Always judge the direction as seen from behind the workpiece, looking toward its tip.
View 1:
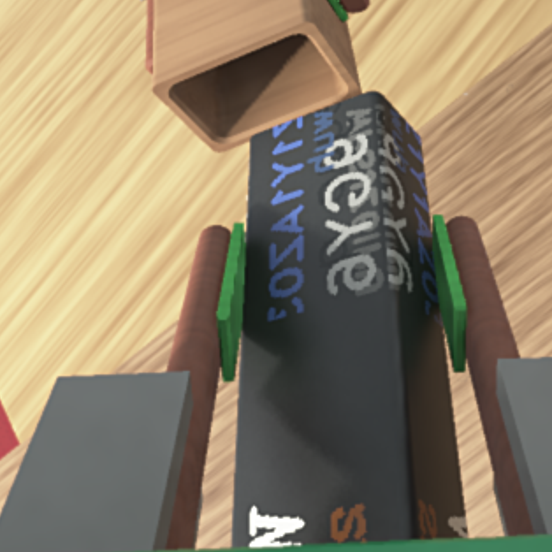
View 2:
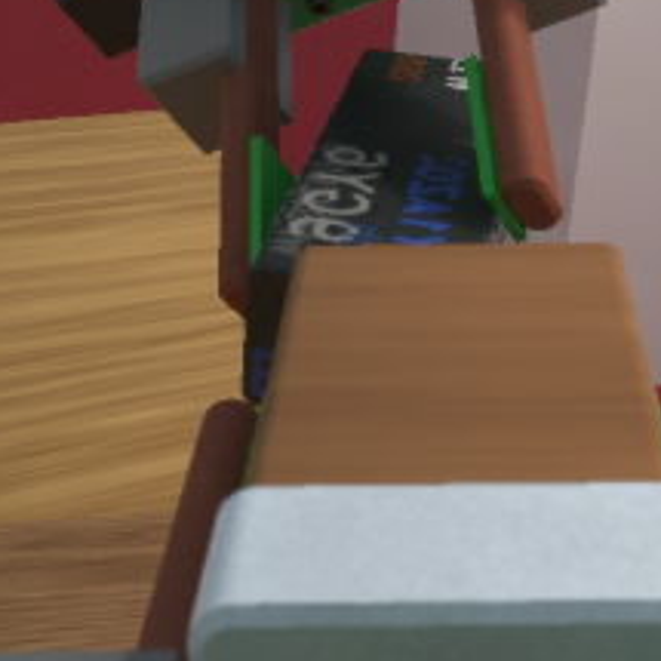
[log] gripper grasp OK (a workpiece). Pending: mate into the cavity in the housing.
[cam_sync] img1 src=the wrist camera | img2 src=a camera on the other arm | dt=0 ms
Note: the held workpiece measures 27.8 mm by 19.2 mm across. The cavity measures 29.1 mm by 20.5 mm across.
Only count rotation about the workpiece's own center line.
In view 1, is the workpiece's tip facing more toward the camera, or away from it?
Away
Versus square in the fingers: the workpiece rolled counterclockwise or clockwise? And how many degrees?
29° counterclockwise
